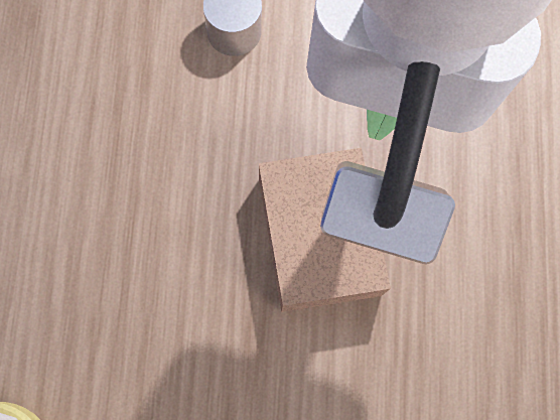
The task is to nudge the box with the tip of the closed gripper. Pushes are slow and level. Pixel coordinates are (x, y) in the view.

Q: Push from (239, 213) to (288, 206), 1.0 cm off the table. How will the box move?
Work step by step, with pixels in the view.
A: In the view, it goes mostly right.
The center of mass is at (320, 230).
The push's line passes above the center of mass.
Pushing right, above the center of mass, turns it clockwise.
Answer: It slides, and turns clockwise by about 15° (seen from above).
